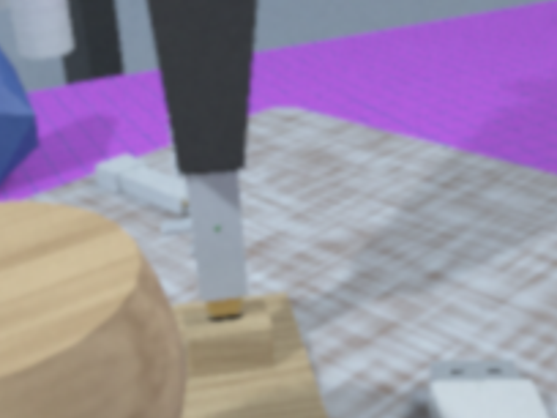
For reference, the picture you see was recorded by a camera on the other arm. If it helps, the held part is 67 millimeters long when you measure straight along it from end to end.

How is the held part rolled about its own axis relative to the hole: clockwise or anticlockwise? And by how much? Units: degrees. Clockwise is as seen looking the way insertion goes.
Unclear from this view: probably between 17 degrees clockwise and 15 degrees anticlockwise. I'd look again from closer, or from another side.
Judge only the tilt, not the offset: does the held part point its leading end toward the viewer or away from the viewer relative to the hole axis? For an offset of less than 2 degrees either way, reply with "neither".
Away
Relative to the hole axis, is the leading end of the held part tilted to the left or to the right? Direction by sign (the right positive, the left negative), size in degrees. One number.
1
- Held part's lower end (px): [225, 311]
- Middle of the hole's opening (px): [226, 318]
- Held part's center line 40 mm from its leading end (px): [213, 198]
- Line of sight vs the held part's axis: 50 degrees
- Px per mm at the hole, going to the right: 3.3
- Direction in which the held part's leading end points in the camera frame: [0.09, 0.79, 0.61]
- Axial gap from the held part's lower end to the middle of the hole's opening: 2 mm
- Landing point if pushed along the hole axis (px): [225, 317]
